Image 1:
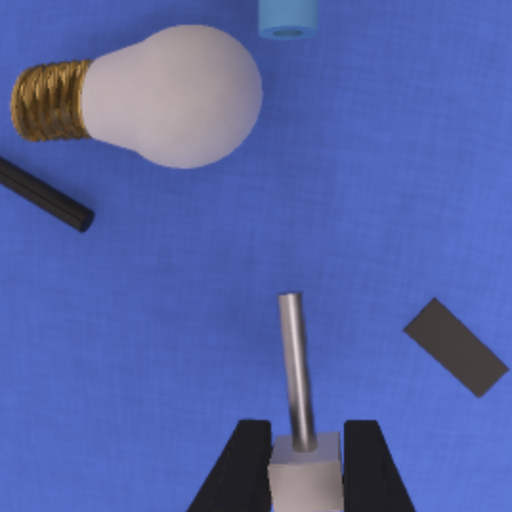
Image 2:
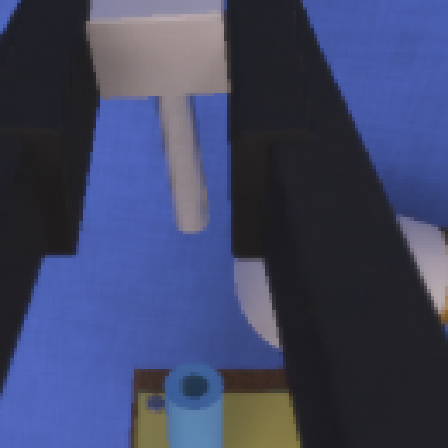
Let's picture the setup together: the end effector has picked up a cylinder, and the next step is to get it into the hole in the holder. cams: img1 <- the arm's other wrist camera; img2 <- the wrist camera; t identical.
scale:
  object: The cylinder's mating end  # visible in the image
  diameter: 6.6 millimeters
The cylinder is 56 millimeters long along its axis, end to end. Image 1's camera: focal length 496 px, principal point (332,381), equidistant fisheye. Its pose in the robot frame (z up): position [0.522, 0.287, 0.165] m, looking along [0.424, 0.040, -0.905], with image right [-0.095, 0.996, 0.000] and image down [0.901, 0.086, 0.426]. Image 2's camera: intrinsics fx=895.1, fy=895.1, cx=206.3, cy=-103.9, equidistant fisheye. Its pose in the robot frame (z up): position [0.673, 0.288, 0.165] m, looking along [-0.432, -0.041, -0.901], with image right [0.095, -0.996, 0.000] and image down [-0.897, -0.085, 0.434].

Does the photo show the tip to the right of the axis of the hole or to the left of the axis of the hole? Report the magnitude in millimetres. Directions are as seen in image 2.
0.1 mm right
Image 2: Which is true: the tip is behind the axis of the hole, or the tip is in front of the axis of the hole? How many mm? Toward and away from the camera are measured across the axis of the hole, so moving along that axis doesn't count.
3.8 mm in front
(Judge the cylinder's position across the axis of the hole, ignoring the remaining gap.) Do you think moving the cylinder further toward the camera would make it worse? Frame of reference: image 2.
Yes
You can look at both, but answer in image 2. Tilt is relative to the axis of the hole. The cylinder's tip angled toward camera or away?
away
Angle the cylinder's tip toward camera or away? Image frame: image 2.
toward
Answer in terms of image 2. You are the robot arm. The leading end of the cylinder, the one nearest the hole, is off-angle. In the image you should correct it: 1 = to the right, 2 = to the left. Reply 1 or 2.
2
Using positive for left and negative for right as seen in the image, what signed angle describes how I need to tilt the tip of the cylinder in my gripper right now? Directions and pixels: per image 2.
4.6°
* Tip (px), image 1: (289,292)
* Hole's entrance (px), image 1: (288,33)
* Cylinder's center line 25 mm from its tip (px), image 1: (299,391)
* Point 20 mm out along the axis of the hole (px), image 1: (288,114)
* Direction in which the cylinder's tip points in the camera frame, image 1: [-0.08, -0.94, -0.32]
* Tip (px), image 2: (191,218)
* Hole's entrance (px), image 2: (193,385)
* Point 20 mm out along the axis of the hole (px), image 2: (192,337)
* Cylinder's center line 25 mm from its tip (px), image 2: (177,126)
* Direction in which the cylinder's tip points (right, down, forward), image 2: [0.08, 0.84, 0.53]
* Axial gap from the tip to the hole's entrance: 62.2 mm
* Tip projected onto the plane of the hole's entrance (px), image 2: (194,399)
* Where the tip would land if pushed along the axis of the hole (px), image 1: (286,29)
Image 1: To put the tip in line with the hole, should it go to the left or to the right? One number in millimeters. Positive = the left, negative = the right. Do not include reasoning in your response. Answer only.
-0.5
